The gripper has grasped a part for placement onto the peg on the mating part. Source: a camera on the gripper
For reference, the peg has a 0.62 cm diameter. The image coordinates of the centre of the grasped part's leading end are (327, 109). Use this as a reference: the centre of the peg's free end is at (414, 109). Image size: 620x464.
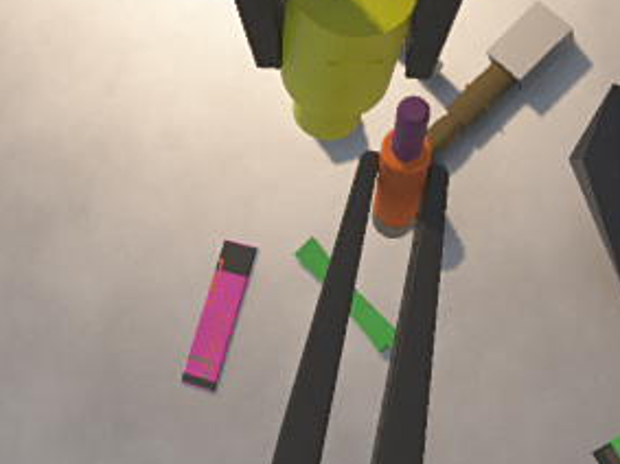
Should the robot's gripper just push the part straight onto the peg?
Not yet. Tilt the part's tail end 5° left and 5° towards the camera, pivoting on its leading end. Move the part 15 mm right and 4 mm away from the camera. Then guide it straight on.
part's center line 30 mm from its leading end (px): (345, 24)
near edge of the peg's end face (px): (413, 121)
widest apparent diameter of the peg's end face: 25 px
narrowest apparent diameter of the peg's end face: 23 px
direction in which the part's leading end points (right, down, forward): [-0.06, 0.44, 0.89]
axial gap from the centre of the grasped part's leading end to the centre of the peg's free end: 7 mm
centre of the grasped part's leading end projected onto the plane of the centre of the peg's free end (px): (327, 122)
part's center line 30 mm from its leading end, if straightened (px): (326, 37)
